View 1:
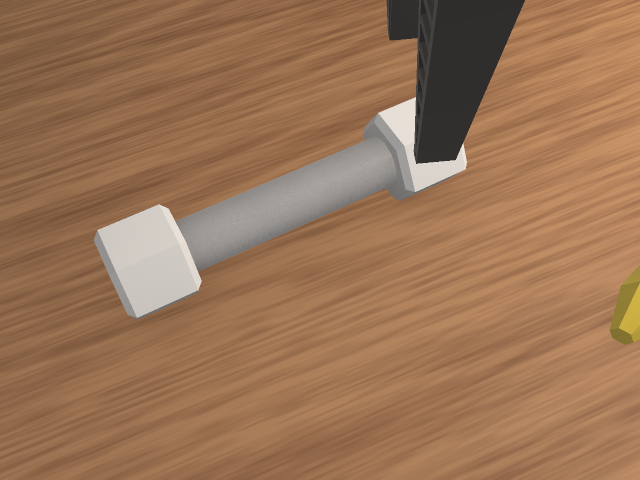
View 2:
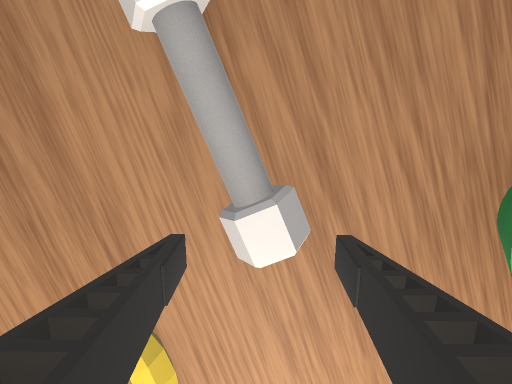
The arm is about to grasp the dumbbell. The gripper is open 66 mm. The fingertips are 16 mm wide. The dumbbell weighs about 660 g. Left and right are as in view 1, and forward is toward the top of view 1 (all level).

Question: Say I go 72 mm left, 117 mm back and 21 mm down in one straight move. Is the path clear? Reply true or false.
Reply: true
